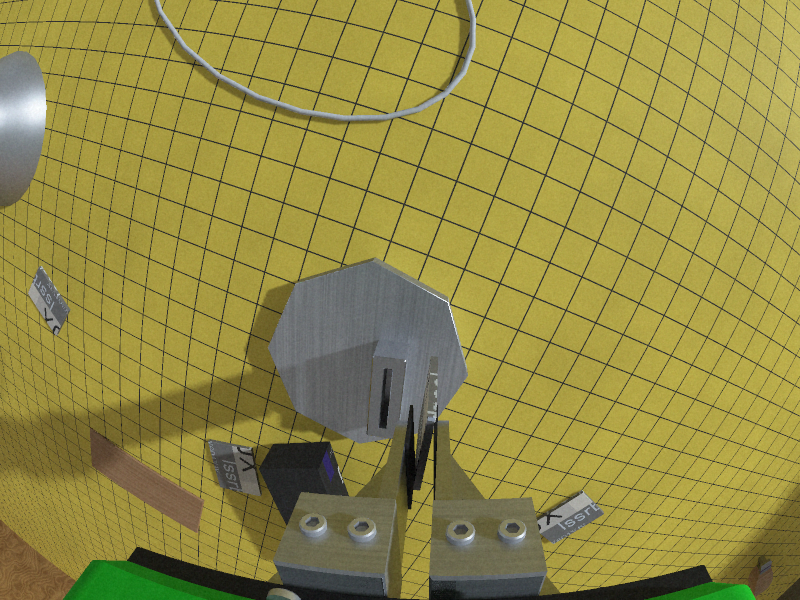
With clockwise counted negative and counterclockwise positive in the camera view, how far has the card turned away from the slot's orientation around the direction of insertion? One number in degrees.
-2°

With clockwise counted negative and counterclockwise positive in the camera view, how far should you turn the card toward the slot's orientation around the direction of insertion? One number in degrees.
+2°

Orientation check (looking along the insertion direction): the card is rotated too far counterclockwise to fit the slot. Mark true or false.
False

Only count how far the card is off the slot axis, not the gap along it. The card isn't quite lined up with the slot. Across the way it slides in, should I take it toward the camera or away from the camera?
away

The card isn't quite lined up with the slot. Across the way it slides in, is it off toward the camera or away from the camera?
toward

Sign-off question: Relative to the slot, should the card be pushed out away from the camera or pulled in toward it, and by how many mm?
Out away from the camera, 13 mm

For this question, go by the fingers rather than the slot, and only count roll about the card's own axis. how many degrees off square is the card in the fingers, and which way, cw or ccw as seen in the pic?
10° cw

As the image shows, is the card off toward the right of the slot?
Yes

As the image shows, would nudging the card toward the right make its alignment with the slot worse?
Yes
